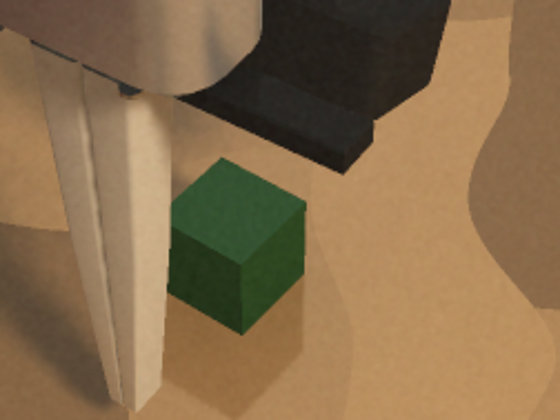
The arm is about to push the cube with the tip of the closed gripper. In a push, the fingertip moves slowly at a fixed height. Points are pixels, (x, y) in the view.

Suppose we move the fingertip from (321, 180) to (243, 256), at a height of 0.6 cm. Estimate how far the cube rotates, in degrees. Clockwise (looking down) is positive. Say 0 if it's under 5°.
0
